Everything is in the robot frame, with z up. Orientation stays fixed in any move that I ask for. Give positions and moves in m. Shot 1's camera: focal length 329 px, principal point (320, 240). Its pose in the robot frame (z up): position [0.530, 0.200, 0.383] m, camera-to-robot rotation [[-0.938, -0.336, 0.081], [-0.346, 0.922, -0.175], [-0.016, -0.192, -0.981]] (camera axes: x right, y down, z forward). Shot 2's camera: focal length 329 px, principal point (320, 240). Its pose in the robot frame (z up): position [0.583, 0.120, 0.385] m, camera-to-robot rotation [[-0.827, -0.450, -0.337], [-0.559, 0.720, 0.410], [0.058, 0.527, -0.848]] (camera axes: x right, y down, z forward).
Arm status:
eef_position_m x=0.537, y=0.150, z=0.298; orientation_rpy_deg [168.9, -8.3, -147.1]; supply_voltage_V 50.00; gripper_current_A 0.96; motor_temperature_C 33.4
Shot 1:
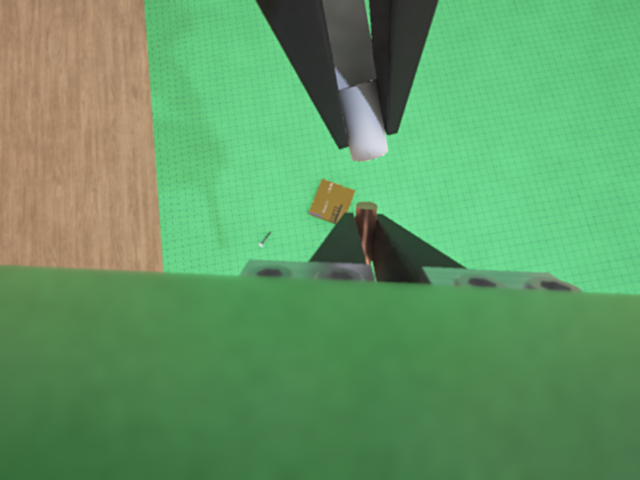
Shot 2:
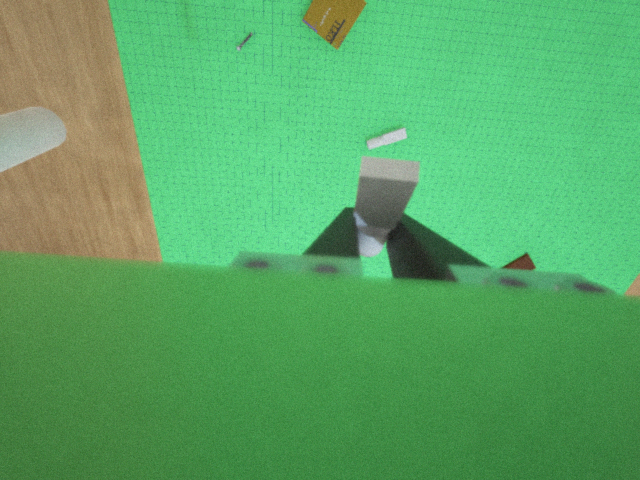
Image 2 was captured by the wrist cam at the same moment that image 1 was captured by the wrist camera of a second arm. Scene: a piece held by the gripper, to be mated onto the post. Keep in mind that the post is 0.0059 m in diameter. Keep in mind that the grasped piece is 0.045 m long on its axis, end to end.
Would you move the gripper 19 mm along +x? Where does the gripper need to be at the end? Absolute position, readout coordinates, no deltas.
x=0.556, y=0.150, z=0.298

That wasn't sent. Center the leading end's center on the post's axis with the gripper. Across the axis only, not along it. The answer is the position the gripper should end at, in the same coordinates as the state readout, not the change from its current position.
x=0.536, y=0.157, z=0.307
